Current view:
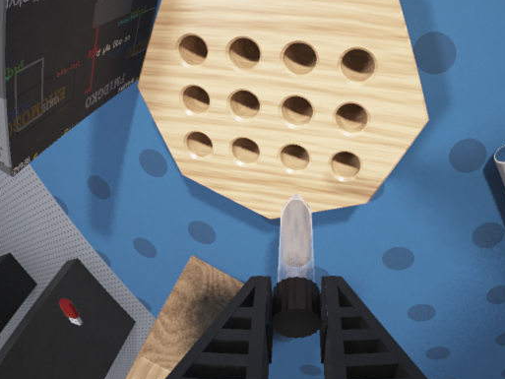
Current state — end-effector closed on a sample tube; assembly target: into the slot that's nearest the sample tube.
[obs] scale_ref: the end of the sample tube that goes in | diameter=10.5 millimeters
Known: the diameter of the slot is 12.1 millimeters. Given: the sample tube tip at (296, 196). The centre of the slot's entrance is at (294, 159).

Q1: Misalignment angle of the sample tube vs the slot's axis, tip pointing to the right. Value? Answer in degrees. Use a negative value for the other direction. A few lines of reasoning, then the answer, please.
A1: Tip at (296, 196)
50 mm back along its center line: (296, 303)
If it were straight, that would be at (260, 302)
The difference has a component of 33.0 px to the right
At about 3.71 px/mm, that's 33.0 / 3.71 = 8.9 mm
Its tail end leans asin(8.9 / 50) = 10° that way, so its tip points to the left
Answer: -10

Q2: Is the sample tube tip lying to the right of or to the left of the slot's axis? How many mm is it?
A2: Right, 5.5 mm

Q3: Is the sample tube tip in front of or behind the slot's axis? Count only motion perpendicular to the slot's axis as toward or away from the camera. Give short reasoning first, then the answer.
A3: Tip at (296, 196), slot at (294, 159)
Gap along the axis ≈ 18.6 mm
Pushed straight in, it lands at (305, 169)
Its miss has a component of 5.9 px away from the viewer
Scale that way ≈ 2.1 px/mm
Offset = 5.9 / 2.1 = 2.8 mm
Answer: Behind

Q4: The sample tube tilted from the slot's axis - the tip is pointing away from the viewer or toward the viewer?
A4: Away

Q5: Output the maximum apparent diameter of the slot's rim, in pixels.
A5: 30 px

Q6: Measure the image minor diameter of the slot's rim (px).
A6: 25 px

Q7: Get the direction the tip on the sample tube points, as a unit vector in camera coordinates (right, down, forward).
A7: [0.00, -0.53, 0.85]

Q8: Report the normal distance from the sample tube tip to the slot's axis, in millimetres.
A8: 6.2 mm
